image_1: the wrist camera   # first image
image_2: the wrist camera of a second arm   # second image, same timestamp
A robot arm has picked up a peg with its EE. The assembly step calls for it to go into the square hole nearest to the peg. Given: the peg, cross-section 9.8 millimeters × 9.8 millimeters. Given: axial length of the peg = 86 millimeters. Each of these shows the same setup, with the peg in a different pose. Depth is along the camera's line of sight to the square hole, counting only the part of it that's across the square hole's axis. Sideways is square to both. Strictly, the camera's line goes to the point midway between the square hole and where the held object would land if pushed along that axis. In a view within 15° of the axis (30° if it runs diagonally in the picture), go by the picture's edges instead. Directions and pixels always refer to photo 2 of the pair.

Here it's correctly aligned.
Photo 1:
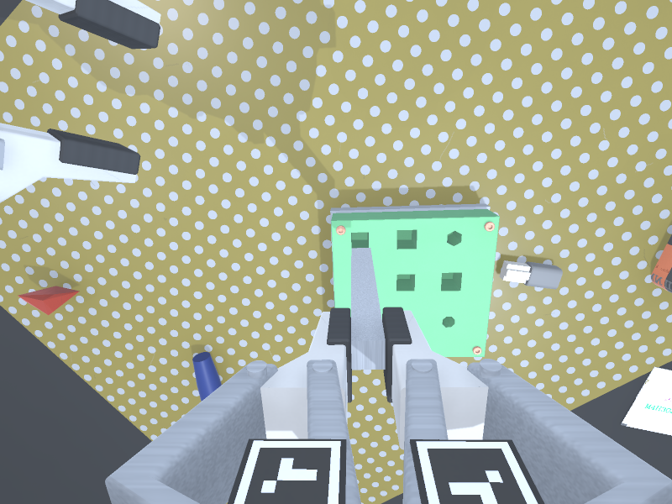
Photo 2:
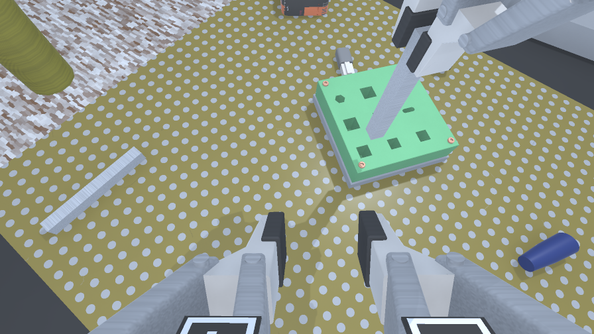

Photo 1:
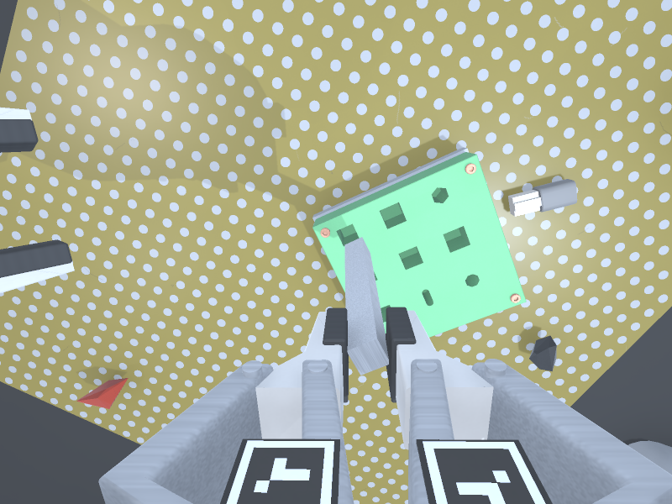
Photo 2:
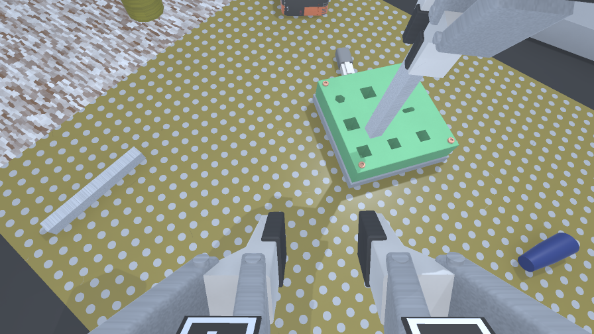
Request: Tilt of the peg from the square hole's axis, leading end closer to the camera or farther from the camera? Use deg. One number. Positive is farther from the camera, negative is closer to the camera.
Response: -3
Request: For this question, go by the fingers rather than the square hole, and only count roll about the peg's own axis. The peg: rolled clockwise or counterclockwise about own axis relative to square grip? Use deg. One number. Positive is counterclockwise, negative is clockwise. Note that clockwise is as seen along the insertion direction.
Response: 25
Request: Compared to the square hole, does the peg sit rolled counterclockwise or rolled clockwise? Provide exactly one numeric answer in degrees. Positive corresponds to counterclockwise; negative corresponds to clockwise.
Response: 2
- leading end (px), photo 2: [373, 131]
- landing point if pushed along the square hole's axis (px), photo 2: [365, 146]
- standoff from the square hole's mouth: 22.0 mm
